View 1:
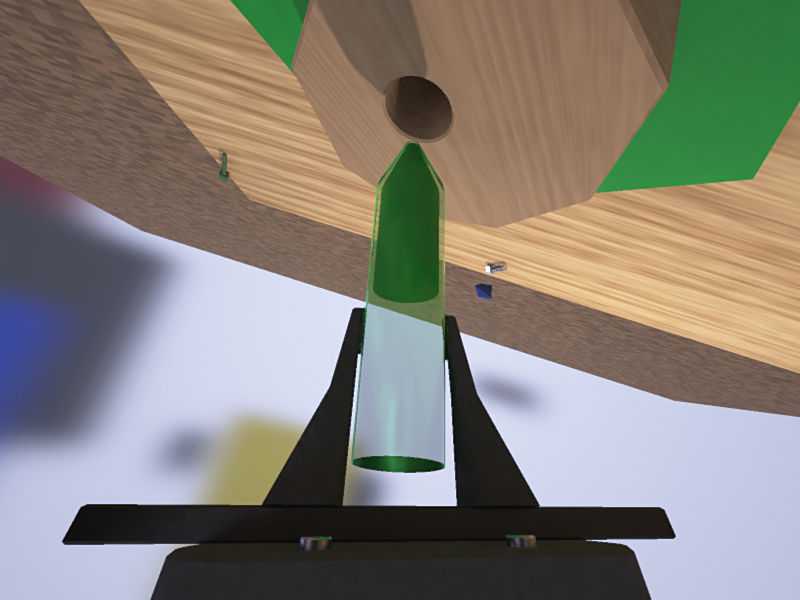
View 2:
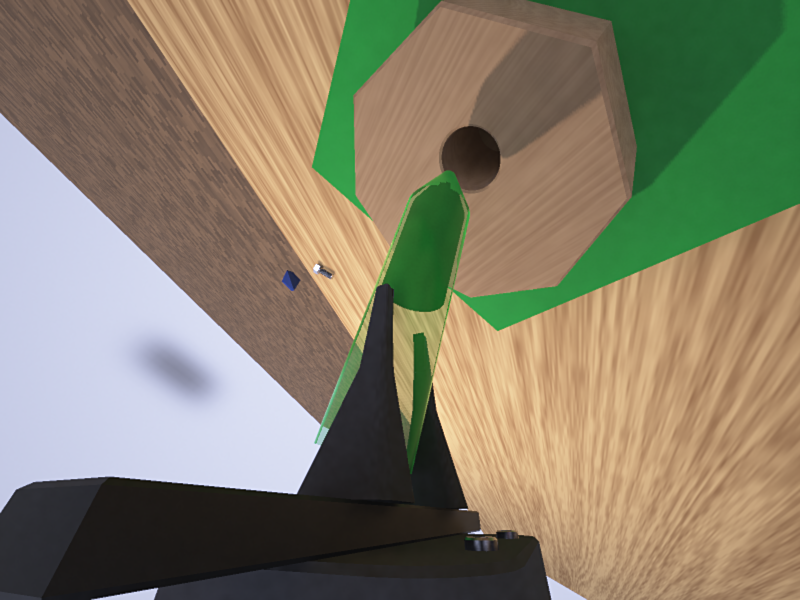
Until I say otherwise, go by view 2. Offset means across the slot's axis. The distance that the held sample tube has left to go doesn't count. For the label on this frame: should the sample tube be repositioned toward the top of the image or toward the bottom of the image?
Top
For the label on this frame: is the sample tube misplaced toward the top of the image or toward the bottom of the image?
Bottom
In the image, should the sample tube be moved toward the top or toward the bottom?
Top
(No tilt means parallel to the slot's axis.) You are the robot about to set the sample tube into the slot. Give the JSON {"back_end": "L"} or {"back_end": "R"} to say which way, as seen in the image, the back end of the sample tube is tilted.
{"back_end": "R"}
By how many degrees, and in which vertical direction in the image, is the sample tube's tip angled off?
10° up
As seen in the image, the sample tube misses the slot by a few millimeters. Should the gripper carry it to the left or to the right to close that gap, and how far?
To the right, 4.9 mm
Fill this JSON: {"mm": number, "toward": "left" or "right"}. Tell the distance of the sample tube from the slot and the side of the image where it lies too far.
{"mm": 4.9, "toward": "left"}
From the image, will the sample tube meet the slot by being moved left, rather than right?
No
